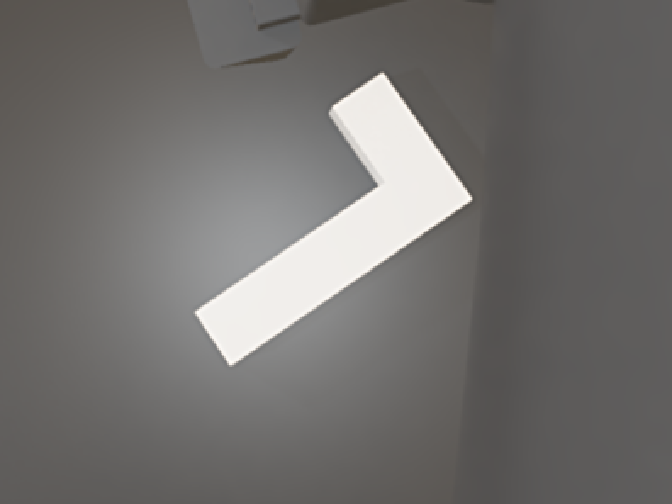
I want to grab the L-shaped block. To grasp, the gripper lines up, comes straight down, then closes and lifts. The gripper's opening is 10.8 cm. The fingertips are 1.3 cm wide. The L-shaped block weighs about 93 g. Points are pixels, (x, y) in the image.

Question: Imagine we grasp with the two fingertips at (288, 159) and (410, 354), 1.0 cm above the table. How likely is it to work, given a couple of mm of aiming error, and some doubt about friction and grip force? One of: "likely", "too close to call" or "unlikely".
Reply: likely
